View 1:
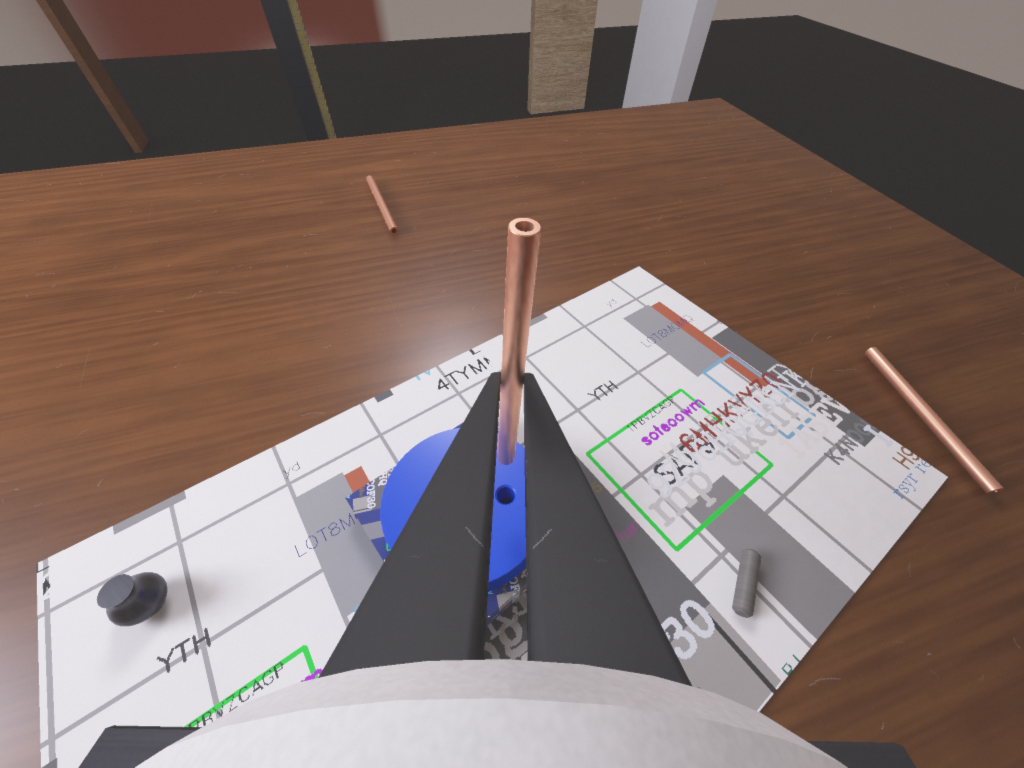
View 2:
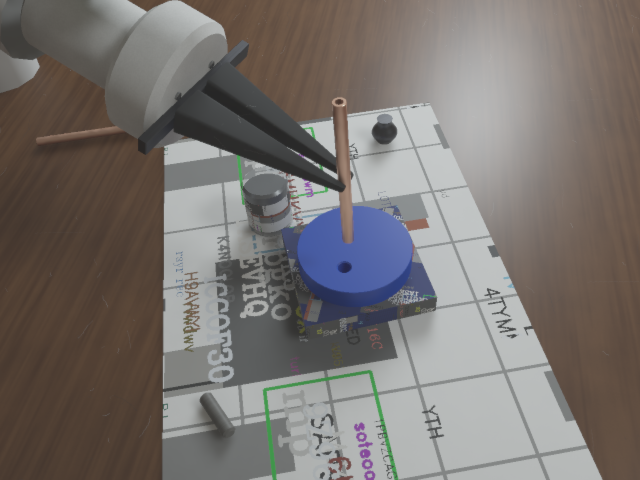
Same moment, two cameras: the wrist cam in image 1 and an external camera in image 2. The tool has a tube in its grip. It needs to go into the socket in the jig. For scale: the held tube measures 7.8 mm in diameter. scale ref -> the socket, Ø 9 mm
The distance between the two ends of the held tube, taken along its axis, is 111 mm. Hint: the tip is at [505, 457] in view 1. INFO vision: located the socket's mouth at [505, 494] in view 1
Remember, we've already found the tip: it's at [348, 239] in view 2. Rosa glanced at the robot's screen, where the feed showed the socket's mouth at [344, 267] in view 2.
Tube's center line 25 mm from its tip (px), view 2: [346, 213]
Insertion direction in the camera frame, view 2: [0.06, 0.66, 0.75]
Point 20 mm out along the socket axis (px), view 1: [505, 476]
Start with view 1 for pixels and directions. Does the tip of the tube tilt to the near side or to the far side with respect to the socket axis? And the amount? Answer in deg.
0 degrees
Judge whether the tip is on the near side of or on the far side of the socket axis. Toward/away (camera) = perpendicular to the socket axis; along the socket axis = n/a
Far side
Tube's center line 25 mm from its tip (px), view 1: [508, 425]
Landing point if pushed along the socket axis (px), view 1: [505, 487]
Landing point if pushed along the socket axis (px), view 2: [349, 268]
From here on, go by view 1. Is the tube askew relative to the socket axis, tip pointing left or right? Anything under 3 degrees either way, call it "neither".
neither
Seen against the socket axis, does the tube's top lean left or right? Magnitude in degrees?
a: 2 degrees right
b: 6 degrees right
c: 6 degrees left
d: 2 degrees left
a
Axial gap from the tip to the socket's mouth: 30.6 mm
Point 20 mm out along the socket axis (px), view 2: [343, 248]
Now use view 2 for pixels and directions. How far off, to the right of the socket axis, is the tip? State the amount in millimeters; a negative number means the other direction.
3.5
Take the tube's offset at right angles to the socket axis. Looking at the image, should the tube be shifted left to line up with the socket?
Yes
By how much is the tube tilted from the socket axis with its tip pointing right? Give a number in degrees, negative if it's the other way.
1
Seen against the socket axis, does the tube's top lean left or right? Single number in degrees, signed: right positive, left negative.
-1
